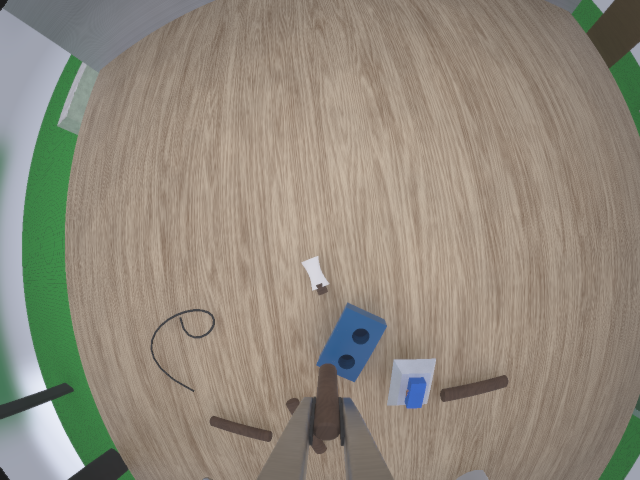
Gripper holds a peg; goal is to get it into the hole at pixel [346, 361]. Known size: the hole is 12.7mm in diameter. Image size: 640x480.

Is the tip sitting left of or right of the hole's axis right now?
left
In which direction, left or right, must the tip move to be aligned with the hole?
right
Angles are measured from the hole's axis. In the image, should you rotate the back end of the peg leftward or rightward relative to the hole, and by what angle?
Leftward, 6°
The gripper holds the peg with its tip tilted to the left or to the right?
The tip is tilted to the left.
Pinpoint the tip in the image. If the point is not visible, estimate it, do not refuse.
[327, 370]
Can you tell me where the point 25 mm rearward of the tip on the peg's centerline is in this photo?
[327, 388]
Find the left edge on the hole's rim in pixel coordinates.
[338, 360]
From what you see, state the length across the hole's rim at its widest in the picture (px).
17
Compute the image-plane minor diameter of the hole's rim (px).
15
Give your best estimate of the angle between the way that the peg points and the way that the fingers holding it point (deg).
0
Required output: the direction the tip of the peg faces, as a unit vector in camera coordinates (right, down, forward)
[0.01, 0.05, 1.00]
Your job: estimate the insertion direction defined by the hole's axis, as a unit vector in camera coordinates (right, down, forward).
[0.12, 0.06, 0.99]
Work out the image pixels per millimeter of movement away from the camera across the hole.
1.2
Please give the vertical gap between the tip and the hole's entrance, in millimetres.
15.6
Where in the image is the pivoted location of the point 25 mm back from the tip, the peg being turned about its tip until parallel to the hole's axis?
[322, 387]
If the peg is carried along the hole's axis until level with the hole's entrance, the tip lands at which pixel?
[330, 361]
